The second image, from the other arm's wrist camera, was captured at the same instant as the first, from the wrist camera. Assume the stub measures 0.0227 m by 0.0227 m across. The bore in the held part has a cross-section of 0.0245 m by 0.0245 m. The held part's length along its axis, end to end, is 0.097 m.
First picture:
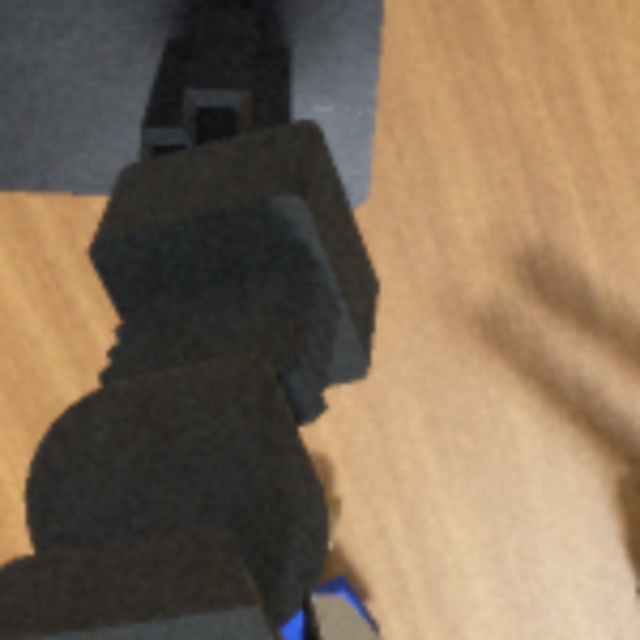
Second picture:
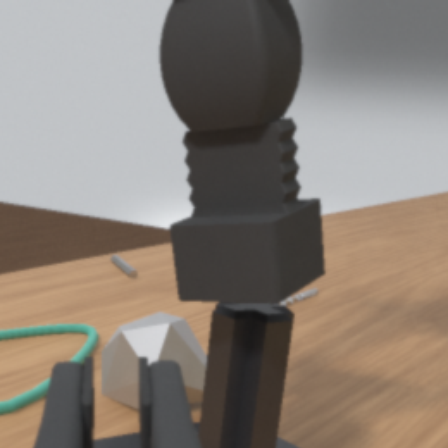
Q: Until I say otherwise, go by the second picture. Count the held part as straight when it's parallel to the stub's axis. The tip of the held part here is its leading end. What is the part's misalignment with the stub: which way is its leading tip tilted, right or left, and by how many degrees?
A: Right, 12 degrees
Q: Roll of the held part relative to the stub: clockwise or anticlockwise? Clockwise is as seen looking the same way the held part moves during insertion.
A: anticlockwise
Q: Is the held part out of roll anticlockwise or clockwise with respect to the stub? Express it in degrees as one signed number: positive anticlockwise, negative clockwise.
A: 22
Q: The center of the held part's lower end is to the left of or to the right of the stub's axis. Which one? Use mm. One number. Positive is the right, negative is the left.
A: -1.2
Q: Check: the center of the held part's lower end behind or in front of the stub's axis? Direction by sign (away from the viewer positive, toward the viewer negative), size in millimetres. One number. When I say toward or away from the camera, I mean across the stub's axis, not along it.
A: -9.1
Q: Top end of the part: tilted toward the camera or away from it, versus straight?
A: Toward
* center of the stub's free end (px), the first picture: [214, 166]
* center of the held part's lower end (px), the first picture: [251, 230]
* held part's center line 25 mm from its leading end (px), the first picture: [225, 330]
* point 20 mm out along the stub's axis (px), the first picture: [207, 215]
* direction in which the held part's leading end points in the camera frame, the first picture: [0.20, -0.64, 0.74]
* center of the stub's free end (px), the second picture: [254, 305]
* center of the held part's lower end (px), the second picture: [252, 287]
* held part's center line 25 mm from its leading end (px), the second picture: [243, 195]
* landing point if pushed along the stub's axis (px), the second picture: [249, 312]
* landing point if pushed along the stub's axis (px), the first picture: [252, 213]
